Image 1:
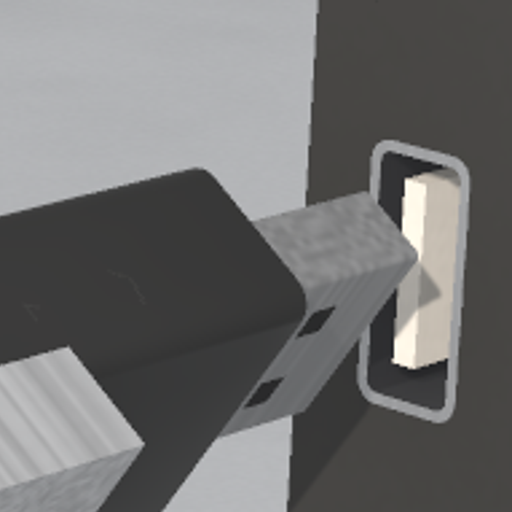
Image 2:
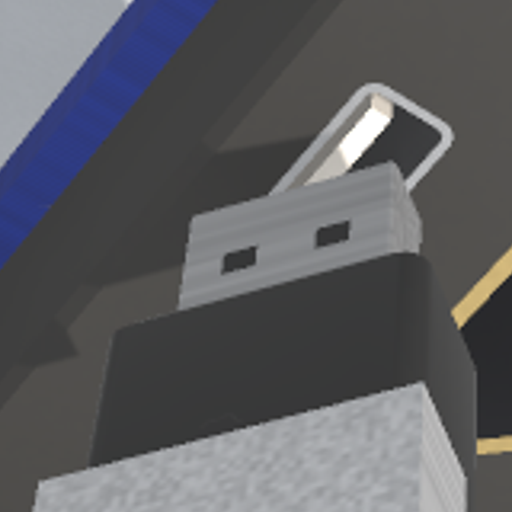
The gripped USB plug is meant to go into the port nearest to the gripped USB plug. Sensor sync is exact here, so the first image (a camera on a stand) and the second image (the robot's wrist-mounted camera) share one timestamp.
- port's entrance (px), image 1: (413, 281)
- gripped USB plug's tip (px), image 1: (336, 301)
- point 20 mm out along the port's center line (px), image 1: (147, 358)
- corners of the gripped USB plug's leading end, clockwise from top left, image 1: (368, 187), (423, 254), (304, 413), (252, 347)
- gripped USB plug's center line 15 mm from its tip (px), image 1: (135, 360)
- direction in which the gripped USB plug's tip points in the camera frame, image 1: [0.63, -0.16, 0.76]
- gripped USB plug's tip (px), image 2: (306, 218)
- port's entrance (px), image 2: (344, 186)
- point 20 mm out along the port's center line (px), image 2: (327, 411)
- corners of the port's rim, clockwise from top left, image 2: (372, 88), (447, 134), (317, 280), (244, 237)
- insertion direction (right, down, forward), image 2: [0.01, -0.55, 0.84]
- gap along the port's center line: 4 mm
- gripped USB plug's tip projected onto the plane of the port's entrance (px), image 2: (309, 179)
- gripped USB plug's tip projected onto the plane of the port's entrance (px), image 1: (384, 287)
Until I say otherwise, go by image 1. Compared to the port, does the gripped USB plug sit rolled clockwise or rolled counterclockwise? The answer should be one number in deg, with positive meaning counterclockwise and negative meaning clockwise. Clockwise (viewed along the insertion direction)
-34.7
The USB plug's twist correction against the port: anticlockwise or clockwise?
The twist correction is anticlockwise.
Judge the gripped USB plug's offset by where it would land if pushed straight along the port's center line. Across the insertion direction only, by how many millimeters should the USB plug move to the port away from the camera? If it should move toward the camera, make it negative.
-2 mm
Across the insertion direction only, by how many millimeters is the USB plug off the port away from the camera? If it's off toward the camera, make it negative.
+2 mm
